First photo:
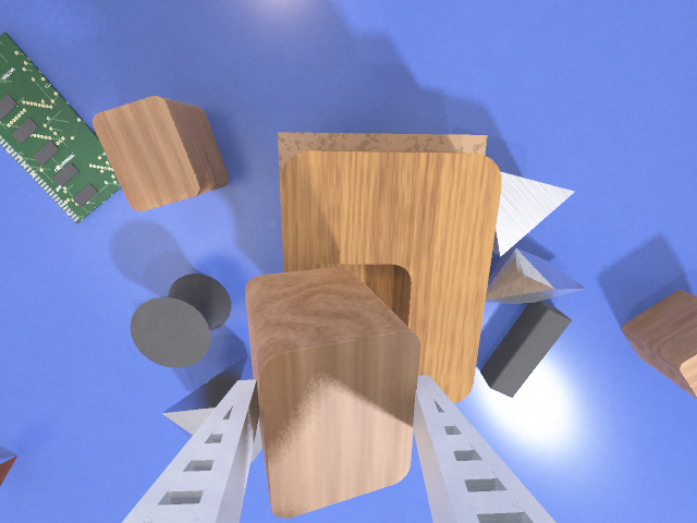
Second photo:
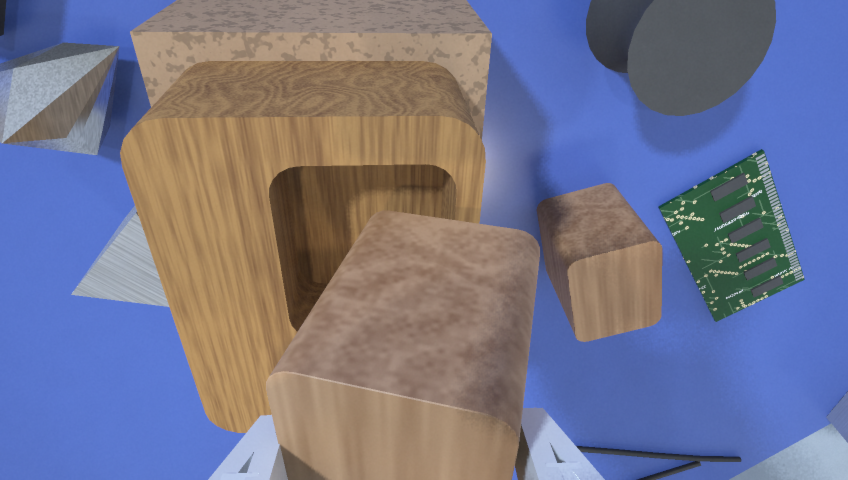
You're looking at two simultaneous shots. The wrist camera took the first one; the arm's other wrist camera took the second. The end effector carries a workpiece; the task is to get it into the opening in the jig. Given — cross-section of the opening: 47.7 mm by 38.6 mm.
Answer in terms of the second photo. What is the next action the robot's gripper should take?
Tilt the workpiece's rear end 19° to the right and 2° away from the viewer, pivoting on its leading end. Shift the workpiece 16.6 mm to the left and 5.2 mm toward the viewer. Then guide it straight in.
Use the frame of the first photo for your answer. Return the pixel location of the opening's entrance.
(355, 326)
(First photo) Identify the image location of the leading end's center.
(304, 333)
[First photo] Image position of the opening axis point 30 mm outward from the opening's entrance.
(357, 378)
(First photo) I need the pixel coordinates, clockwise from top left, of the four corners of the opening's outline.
(299, 263), (412, 264), (404, 383), (303, 382)
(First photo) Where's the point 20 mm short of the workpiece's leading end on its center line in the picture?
(319, 368)
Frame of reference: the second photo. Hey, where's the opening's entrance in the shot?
(367, 260)
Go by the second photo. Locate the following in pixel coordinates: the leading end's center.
(447, 305)
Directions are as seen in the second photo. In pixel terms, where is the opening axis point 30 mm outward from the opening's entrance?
(366, 361)
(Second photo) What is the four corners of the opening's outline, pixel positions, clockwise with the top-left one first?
(264, 166), (458, 163), (446, 332), (292, 339)
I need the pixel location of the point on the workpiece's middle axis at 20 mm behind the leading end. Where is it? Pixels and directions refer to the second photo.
(425, 375)
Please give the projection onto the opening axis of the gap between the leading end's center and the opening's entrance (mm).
11.9
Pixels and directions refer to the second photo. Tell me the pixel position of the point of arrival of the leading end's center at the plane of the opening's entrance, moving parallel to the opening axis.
(441, 271)
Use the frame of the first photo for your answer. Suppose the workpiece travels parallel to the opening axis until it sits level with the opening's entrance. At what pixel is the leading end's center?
(307, 316)
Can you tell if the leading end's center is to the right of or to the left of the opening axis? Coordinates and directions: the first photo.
Left
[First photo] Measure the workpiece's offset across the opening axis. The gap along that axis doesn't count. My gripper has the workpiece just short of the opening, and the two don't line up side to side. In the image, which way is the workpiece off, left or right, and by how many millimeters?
Left, 17.2 mm
